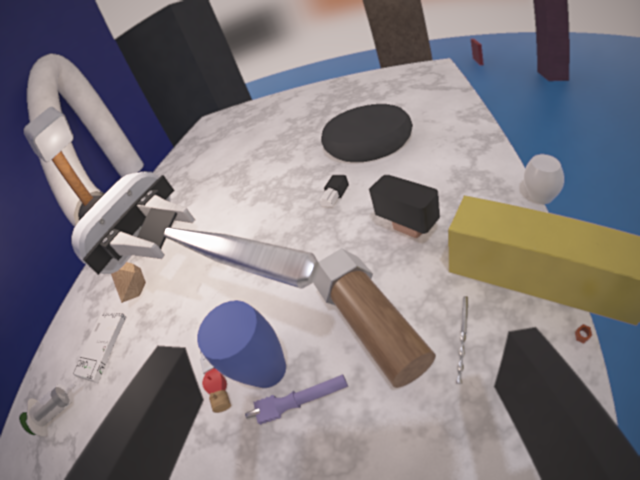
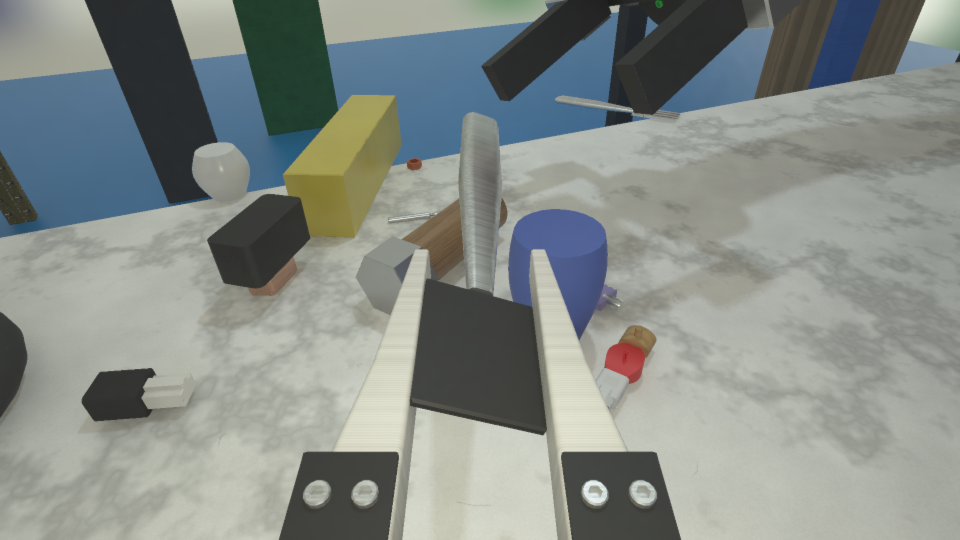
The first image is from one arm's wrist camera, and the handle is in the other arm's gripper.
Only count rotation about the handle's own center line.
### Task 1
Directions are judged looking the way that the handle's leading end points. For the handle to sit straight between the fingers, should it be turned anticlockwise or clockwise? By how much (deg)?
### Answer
19 deg anticlockwise
